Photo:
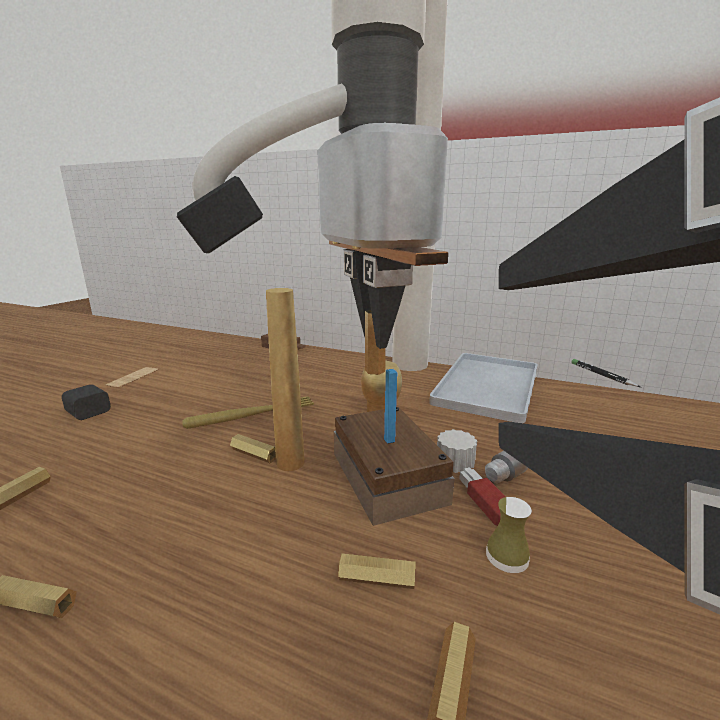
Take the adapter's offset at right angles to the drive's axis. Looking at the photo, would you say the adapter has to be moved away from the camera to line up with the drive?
Yes

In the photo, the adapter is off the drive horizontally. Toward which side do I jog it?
The right side

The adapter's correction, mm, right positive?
11.3 mm

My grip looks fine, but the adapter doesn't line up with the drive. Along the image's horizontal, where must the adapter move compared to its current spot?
To the right of it.
